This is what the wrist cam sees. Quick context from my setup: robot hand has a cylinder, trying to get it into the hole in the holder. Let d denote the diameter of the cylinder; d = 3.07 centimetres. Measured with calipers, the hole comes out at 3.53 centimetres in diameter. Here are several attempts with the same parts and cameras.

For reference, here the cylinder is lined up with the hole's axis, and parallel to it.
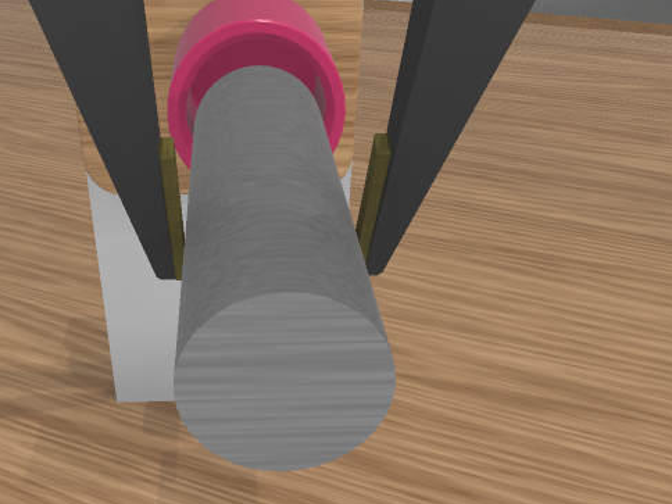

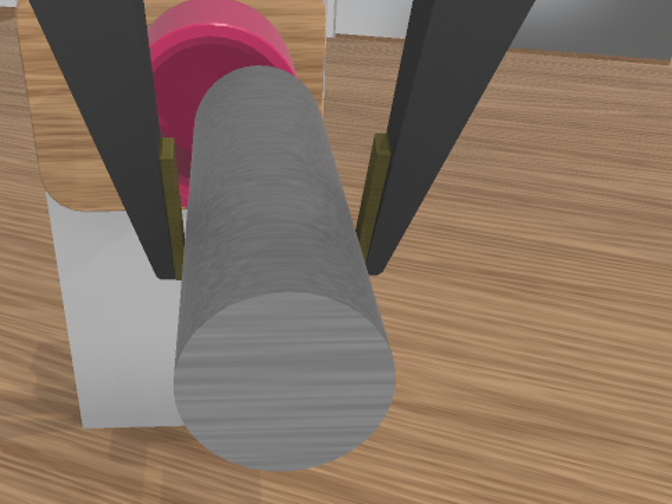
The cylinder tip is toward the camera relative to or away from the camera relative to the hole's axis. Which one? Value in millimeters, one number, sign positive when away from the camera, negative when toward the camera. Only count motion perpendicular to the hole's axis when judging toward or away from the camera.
2.1

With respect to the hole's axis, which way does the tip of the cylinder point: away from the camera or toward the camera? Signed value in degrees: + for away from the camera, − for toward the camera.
-2

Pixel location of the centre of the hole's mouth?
[212, 124]

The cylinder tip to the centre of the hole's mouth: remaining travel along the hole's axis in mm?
1.9 mm

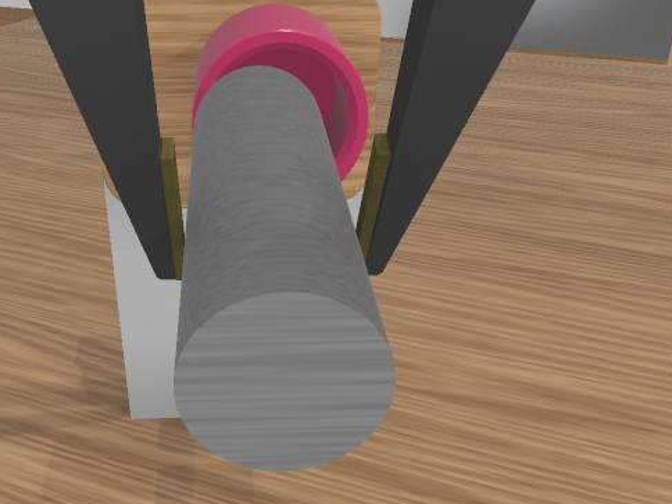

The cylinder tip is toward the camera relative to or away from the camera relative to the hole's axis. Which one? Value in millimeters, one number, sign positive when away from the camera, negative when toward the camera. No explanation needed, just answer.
-3.2

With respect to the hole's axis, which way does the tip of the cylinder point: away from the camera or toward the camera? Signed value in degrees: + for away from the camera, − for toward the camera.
-2

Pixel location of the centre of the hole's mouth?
[280, 125]

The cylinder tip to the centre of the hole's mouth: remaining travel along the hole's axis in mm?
12.1 mm

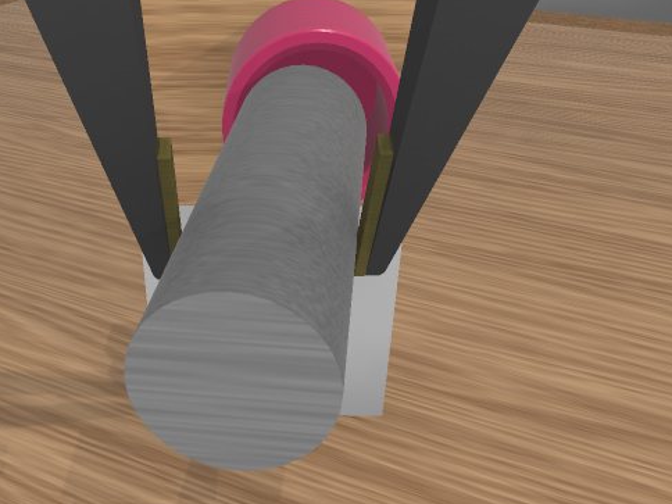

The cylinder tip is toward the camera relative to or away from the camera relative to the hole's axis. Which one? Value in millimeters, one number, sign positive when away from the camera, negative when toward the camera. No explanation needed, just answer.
-0.5

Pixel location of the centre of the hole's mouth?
[314, 128]

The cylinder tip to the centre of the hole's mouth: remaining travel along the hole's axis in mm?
2.2 mm

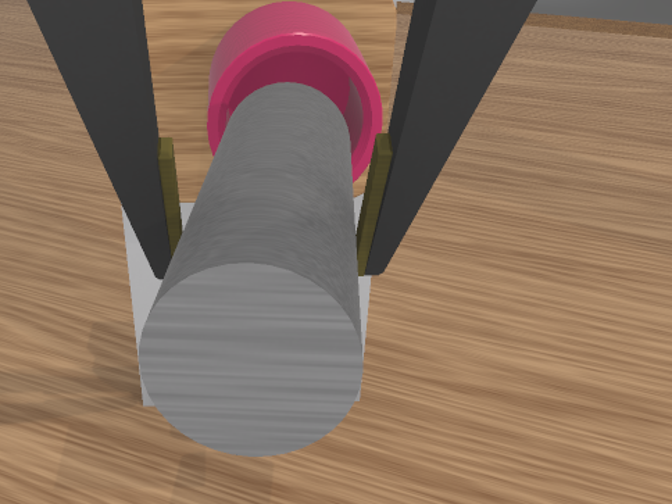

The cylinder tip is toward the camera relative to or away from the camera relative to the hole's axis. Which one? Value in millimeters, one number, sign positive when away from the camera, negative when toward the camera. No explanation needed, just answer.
0.1

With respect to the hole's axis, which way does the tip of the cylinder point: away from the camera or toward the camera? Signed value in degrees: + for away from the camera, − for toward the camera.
5

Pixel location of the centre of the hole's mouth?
[294, 126]

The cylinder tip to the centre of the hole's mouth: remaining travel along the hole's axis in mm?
13.4 mm

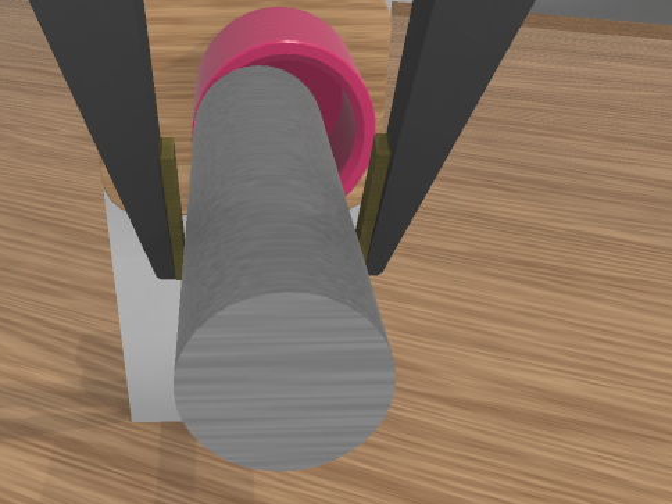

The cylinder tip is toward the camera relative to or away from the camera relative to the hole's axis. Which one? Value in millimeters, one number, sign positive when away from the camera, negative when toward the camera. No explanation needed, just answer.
-3.3

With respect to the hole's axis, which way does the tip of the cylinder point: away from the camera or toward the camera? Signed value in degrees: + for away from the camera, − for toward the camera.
0

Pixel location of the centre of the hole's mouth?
[284, 138]

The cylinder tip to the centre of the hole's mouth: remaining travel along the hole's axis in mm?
2.3 mm

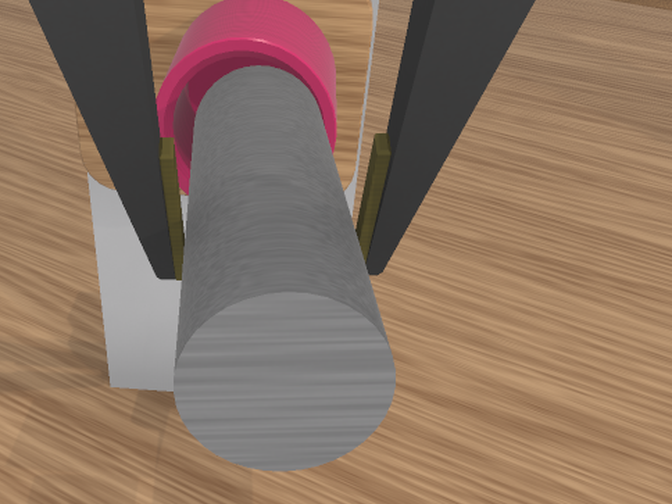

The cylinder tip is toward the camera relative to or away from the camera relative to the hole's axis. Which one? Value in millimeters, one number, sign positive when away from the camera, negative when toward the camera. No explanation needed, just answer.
-2.2

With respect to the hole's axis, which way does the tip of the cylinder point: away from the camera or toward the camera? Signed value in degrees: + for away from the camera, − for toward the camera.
5

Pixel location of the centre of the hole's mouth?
[243, 134]

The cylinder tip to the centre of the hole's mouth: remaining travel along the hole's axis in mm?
2.2 mm

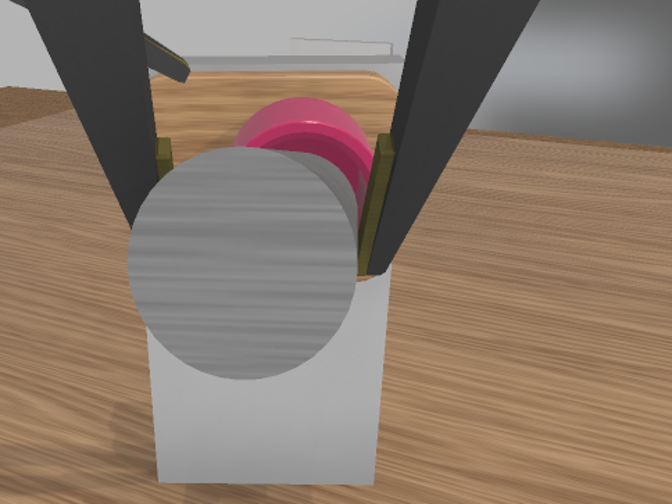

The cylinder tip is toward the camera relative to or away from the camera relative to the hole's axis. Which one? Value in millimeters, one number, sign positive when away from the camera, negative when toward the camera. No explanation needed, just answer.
-2.5

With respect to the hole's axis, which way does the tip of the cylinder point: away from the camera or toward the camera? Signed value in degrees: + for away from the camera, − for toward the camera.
14

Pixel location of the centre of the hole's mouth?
[303, 207]

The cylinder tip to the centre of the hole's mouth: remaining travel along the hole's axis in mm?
14.6 mm
